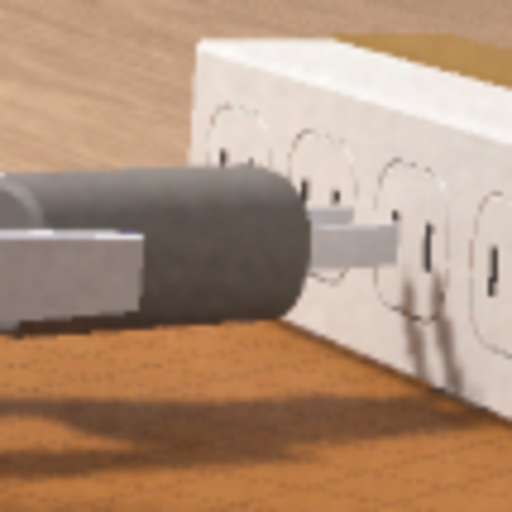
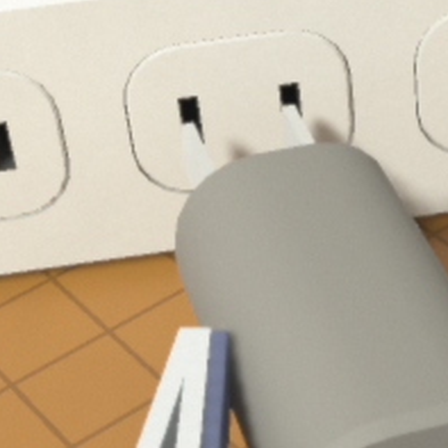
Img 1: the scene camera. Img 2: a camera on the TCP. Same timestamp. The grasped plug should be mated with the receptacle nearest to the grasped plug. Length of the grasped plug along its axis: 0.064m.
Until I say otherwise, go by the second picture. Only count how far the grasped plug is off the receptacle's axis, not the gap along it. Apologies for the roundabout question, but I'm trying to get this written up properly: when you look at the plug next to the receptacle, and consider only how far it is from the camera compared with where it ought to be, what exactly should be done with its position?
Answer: Move it farther from the camera

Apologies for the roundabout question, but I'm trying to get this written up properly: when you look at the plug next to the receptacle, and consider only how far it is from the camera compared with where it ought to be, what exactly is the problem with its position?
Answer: It's too close to the camera

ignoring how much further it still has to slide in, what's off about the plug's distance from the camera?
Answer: it's too close

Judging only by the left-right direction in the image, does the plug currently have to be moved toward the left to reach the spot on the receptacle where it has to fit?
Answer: No

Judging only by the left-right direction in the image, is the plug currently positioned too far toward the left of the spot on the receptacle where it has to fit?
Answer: Yes

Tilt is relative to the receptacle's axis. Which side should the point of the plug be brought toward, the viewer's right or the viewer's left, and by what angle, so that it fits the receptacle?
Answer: The viewer's right, 11°

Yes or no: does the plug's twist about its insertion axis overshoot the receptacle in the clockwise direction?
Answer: Yes

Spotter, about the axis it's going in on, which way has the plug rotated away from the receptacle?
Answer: Clockwise
